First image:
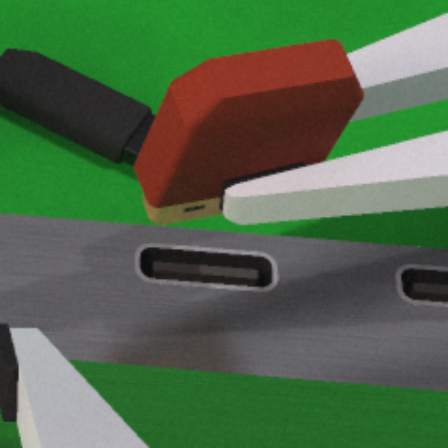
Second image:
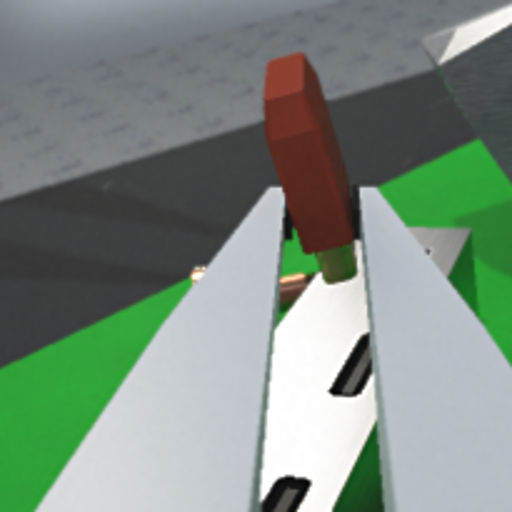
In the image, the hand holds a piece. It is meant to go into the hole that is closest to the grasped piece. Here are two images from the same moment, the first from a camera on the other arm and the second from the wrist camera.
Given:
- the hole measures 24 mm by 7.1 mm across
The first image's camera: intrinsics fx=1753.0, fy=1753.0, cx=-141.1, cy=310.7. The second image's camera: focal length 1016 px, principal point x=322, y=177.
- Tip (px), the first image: x=209, y=199
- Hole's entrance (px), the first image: x=206, y=267
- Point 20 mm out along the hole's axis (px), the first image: x=226, y=198
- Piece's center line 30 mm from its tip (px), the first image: x=263, y=98
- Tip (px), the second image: x=339, y=252
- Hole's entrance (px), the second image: x=360, y=363
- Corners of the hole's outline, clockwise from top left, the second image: x=362, y=331, x=394, y=333, x=359, y=399, x=324, y=396
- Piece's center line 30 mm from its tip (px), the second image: x=296, y=115
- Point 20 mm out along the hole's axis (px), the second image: x=348, y=274
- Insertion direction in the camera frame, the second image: [0.13, 0.92, 0.36]
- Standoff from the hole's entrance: 22.9 mm
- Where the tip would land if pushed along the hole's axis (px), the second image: x=353, y=353
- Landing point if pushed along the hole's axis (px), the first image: x=187, y=277

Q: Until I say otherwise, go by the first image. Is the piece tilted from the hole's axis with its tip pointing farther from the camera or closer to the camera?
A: Farther

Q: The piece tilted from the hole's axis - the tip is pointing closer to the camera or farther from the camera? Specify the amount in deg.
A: Farther, 5°

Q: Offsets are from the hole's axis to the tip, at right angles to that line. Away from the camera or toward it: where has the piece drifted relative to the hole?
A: Toward it

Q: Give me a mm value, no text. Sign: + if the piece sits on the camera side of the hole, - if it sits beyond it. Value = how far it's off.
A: 3.5

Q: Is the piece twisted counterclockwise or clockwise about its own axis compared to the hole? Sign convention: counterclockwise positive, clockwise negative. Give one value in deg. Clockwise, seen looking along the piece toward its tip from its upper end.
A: 20

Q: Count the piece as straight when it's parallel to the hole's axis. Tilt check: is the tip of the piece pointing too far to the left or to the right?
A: left

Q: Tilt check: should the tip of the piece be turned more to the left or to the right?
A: right

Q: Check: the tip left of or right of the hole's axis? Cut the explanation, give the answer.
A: Left

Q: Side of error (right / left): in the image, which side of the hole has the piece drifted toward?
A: Left

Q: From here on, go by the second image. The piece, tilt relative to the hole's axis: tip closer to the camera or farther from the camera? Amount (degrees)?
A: Farther, 3°

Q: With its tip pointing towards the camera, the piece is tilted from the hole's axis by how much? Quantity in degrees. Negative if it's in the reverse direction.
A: -3
